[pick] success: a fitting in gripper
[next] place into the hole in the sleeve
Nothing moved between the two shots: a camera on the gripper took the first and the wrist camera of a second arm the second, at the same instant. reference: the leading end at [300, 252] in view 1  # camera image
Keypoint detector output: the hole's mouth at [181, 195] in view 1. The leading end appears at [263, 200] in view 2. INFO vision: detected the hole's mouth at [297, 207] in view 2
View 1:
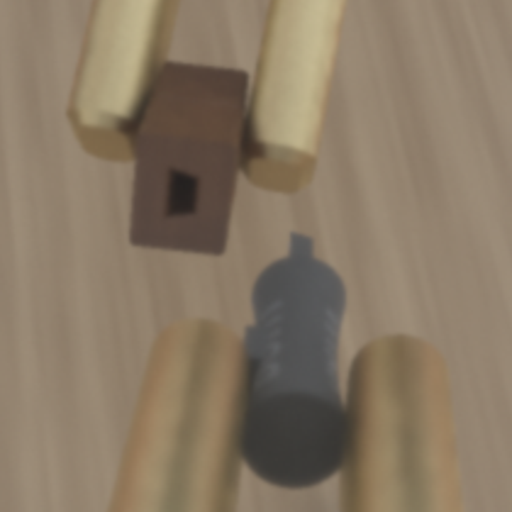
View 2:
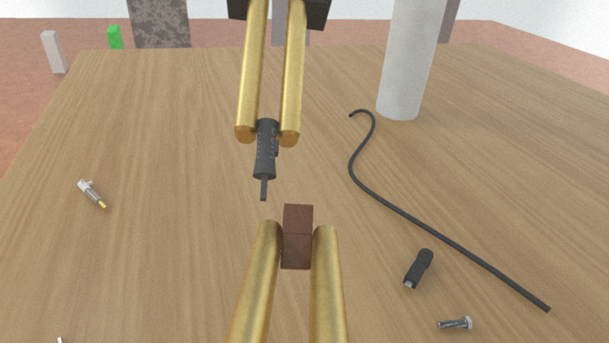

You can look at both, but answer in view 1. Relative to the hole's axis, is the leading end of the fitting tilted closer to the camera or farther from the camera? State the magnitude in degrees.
2° closer
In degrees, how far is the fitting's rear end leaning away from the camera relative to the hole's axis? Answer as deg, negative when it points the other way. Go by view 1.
2
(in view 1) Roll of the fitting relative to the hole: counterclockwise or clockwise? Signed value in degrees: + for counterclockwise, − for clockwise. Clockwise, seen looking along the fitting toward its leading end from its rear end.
3
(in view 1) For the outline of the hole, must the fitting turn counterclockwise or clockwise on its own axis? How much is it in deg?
3° clockwise
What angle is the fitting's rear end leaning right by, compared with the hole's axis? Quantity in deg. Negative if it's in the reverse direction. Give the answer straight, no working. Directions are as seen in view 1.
1
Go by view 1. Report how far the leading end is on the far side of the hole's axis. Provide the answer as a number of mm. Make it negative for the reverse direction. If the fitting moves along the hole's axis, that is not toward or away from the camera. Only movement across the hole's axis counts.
3
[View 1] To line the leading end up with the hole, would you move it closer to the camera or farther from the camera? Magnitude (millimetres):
3 mm closer
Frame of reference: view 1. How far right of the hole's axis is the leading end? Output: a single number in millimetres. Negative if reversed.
14
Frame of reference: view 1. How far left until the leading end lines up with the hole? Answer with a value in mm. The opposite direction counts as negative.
14
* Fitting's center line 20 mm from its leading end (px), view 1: [297, 349]
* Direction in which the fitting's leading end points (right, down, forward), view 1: [0.01, -0.42, 0.91]
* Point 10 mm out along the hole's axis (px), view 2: [298, 183]
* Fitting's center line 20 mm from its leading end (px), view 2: [265, 155]
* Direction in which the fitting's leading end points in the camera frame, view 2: [-0.02, 0.95, -0.32]
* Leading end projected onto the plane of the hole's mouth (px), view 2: [262, 207]
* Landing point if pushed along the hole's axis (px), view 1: [301, 239]
